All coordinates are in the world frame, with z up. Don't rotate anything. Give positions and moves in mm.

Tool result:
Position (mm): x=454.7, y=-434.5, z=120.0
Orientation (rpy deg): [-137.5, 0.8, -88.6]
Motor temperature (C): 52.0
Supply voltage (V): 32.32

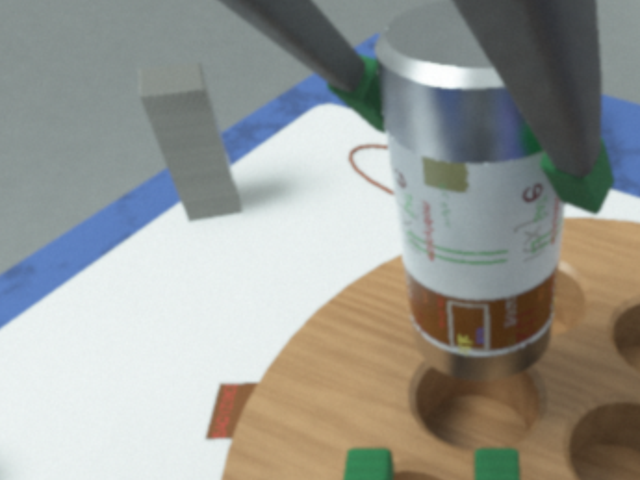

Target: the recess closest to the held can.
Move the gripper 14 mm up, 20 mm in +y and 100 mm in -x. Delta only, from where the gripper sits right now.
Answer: x=-100.0, y=20.0, z=14.0
